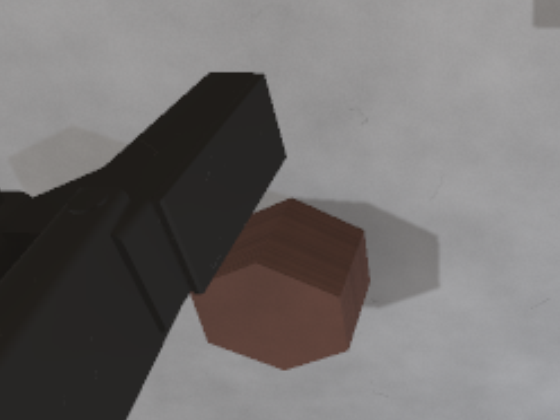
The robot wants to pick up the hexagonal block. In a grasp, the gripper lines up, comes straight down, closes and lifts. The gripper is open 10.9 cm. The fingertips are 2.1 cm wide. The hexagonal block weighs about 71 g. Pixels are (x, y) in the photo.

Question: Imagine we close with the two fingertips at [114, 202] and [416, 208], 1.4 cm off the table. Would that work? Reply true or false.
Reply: false
